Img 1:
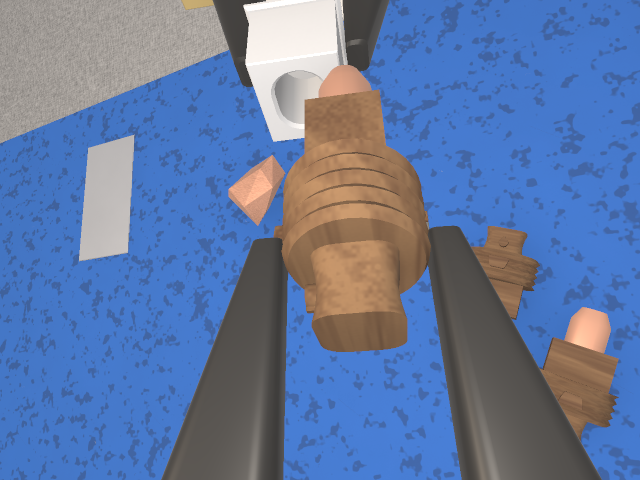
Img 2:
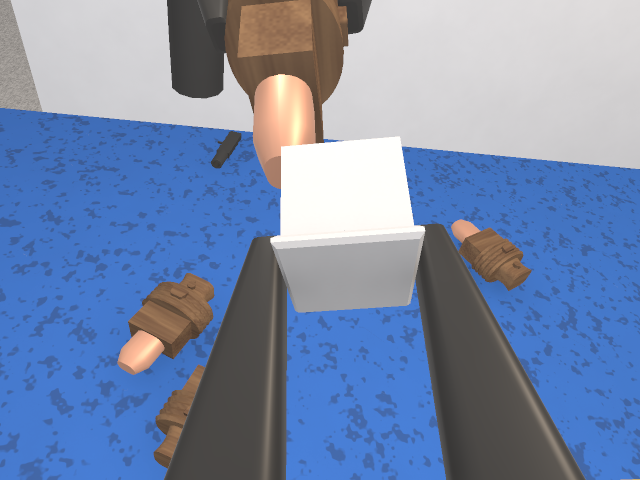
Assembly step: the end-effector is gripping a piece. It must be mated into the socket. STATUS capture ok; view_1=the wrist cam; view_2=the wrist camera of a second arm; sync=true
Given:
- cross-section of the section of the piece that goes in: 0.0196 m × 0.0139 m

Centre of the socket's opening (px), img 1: [301, 101]
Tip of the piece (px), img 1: [344, 83]
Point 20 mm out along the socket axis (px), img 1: [301, 155]
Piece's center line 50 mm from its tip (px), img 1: [355, 242]
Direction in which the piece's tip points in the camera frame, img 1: [-0.02, -0.86, 0.51]
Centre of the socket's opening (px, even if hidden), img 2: [343, 184]
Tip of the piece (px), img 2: [285, 173]
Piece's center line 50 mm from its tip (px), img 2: [285, 31]
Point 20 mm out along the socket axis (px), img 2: [338, 120]
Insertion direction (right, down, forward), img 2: [0.03, 0.86, -0.50]
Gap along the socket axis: 0.0006 m
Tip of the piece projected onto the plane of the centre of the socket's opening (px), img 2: [285, 175]
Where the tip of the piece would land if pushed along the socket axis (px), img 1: [344, 81]

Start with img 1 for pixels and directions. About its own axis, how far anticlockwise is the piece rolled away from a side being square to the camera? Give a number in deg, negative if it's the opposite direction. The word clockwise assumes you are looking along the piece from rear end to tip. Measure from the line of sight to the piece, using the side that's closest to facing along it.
+3

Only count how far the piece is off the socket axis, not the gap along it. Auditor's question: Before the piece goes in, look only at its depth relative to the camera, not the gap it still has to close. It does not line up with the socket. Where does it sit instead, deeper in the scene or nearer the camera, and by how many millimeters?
Nearer the camera, 6.6 mm

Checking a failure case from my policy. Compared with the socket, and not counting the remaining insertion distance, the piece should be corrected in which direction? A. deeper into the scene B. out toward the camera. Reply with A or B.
A

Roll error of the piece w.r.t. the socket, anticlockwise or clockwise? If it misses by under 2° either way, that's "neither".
neither

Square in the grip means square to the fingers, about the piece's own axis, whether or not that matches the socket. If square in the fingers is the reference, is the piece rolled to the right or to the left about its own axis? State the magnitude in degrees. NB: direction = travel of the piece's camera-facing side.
Left, 3°

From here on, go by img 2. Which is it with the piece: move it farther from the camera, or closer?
Move it farther from the camera, 4.0 mm.

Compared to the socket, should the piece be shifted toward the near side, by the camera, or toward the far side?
Toward the far side, 4.0 mm.
